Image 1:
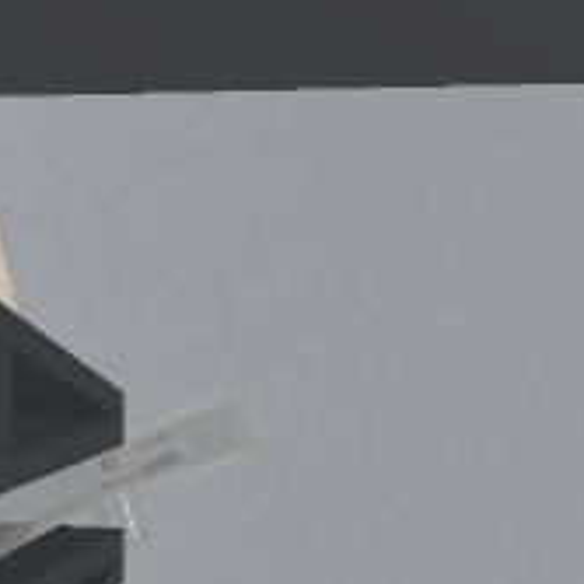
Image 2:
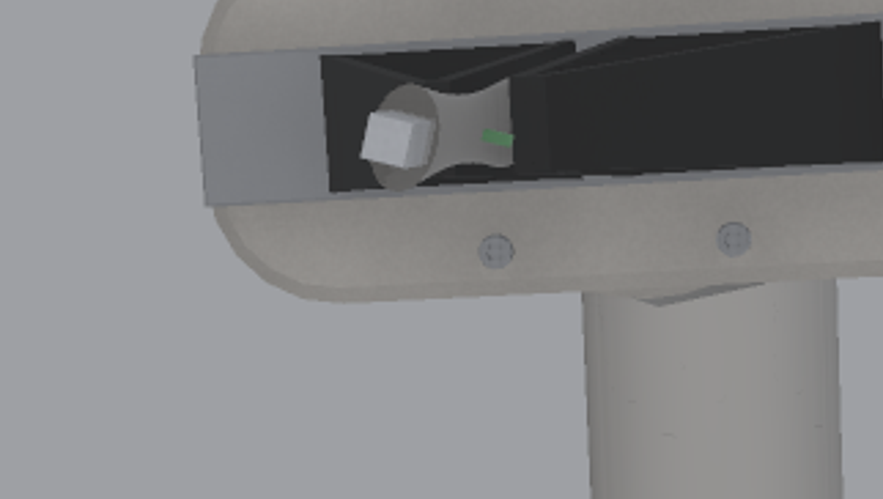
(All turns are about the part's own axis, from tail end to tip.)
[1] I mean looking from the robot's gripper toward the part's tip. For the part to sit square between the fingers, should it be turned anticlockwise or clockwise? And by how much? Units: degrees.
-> clockwise, 17°
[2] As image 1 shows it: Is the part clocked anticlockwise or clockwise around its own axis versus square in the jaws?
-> anticlockwise
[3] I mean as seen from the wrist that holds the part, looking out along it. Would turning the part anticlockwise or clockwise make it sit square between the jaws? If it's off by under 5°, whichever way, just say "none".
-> clockwise
